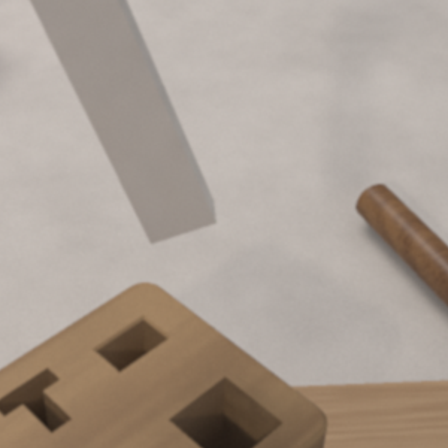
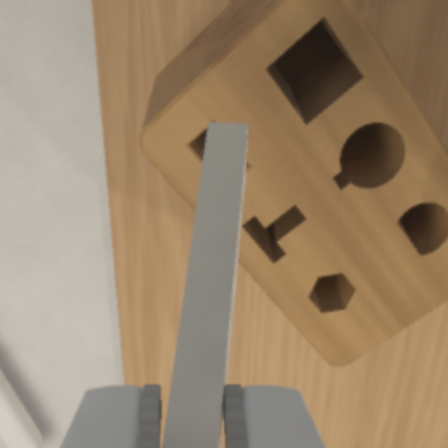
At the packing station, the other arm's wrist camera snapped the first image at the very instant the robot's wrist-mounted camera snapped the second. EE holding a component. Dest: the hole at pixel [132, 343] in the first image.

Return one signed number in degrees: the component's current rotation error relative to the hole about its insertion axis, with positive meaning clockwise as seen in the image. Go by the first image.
41
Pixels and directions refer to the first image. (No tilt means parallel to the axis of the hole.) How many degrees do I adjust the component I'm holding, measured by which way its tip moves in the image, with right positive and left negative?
-21°
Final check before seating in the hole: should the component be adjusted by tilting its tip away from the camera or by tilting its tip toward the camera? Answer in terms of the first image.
It should be adjusted by tilting its tip 5° away from the camera.
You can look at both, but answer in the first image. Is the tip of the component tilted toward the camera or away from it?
toward
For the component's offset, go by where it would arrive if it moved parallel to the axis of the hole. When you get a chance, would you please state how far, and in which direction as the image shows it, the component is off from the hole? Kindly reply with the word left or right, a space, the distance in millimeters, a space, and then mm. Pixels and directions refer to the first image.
right 9.0 mm
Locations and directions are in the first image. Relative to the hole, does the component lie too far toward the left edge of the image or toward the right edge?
It lies too far toward the right edge.
